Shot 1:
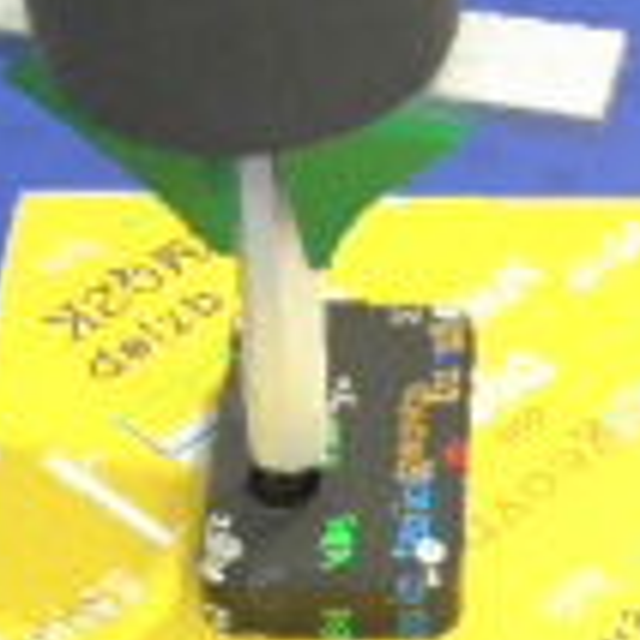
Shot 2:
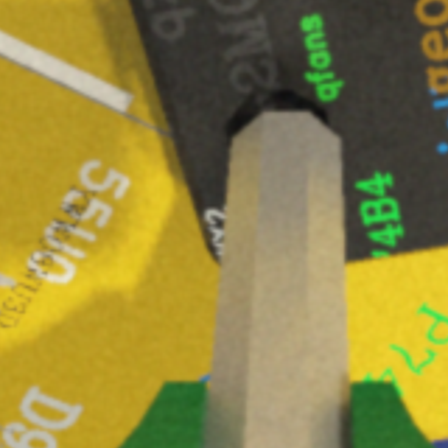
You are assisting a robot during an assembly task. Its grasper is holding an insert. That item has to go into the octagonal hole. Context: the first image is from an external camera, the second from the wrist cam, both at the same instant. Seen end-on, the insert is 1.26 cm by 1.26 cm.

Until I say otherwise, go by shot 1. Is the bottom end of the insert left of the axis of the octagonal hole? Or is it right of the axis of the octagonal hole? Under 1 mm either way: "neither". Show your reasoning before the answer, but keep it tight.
Tip at (290, 444), octagonal hole at (283, 482)
Gap along the axis ≈ 7.6 mm
Pushed straight in, it lands at (292, 476)
Its miss has a component of 9.2 px right
Scale that way ≈ 5.84 px/mm
Offset = 9.2 / 5.84 = 1.6 mm
Answer: Right

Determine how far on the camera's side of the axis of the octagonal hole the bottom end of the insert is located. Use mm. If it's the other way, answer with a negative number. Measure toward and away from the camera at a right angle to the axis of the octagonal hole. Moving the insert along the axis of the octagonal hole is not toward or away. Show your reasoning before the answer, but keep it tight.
Shot 1: tip at (290, 444), octagonal hole at (283, 482)
Shot 2: tip at (286, 158), octagonal hole at (278, 136)
Let g be the gap along the axis, d the offset away from shot 1's camera, and s the offset to the right in shot 1
s ≈ 1.6 mm
In shot 1 it looks 6.3 mm out along the axis: 0.72 g + 0.7 d = 6.3
In shot 2 it looks 2.5 mm out along the axis: 0.53 g - 0.79 d - 0.32 s = 2.5
Solving: g = 7.5 mm, d = 1.2 mm
Answer: -1.2

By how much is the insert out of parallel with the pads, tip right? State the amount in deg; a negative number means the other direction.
0

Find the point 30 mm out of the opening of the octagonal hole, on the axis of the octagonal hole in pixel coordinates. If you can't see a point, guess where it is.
(273, 353)

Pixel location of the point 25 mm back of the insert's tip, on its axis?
(282, 335)

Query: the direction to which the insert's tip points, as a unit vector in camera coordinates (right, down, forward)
[-0.02, 0.72, 0.69]

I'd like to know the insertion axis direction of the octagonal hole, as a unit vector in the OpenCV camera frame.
[-0.02, 0.72, 0.69]

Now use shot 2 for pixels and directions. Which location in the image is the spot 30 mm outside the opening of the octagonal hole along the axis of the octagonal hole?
(273, 288)

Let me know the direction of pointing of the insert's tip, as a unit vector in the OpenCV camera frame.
[0.00, -0.53, 0.85]

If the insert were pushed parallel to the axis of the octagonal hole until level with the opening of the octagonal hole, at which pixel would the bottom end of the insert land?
(287, 124)
